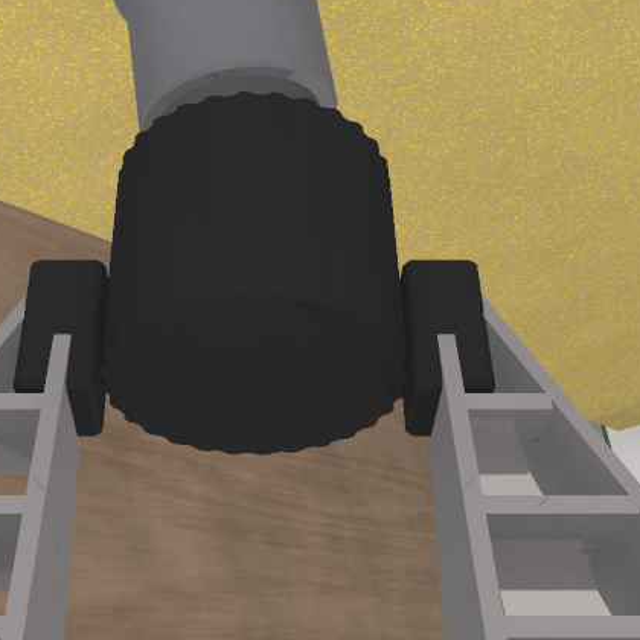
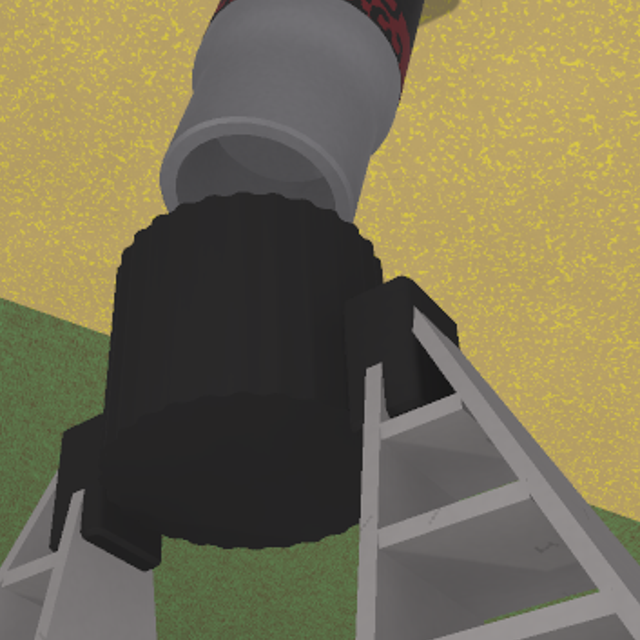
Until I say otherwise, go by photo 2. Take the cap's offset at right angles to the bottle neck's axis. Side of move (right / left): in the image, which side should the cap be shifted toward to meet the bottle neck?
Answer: Left
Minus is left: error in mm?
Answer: 2 mm
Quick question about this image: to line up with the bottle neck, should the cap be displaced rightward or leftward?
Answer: It should be displaced leftward.
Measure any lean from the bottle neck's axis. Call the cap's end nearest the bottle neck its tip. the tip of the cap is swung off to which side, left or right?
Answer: left
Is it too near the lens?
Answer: No
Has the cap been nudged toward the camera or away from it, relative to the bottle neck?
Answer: Away from it
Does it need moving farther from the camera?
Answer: No.
